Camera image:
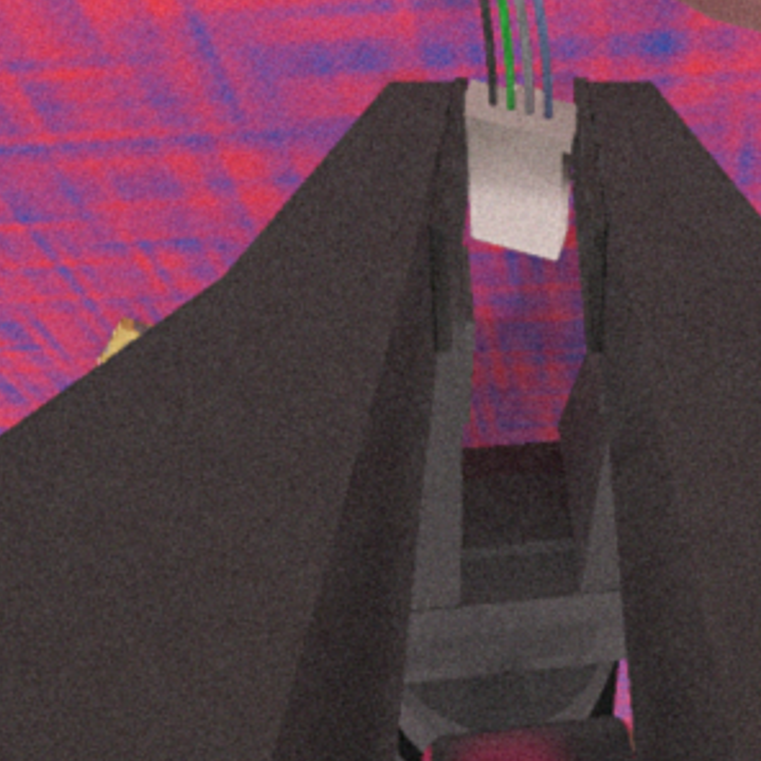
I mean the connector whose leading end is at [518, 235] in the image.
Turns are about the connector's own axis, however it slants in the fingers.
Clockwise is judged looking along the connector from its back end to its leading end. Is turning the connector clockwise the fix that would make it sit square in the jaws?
no
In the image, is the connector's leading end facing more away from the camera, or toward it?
away
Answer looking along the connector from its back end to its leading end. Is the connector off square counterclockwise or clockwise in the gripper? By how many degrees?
clockwise, 17°
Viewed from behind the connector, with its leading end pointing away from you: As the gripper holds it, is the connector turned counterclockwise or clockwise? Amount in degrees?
clockwise, 17°
